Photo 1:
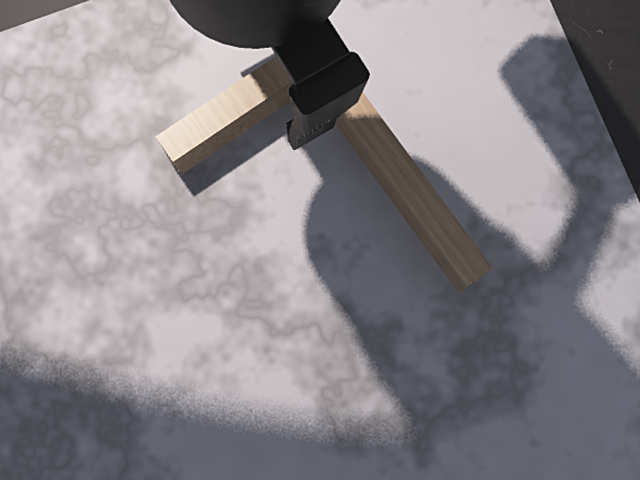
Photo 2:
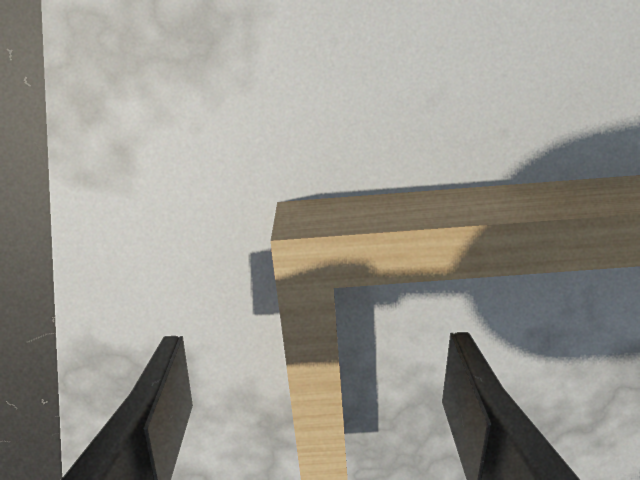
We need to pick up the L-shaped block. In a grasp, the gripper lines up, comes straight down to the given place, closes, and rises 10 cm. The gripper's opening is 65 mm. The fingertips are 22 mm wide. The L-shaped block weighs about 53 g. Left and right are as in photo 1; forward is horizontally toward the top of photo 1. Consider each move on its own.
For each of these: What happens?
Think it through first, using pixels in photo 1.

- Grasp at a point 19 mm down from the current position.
Open fingertips: (240, 29) and (309, 140)
Their height above the table: 20 mm
Way in: clear.
The fingers overlap it by 7 mm from their tips.
Width at the pads: 15 mm
Once gripped, the pads press on it head-on.
Weight: about 53 g
Center of mass: (333, 144), 41 mm horizontally from the middle of where it's gripped
The pads can hold that.
Answer: It's held firmly, and lifts cleanly.

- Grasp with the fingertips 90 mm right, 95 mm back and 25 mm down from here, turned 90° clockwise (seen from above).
Open fingertips: (405, 318) and (521, 247)
Their height above the table: 14 mm
Way in: clear.
The fingers overlap it by 13 mm from their tips.
Width at the pads: 14 mm
Once gripped, the pads press on it head-on.
Weight: about 53 g
Center of mass: (333, 144), 89 mm horizontally from the middle of where it's gripped
The pads can hold that.
Answer: It's held firmly, and lifts cleanly.
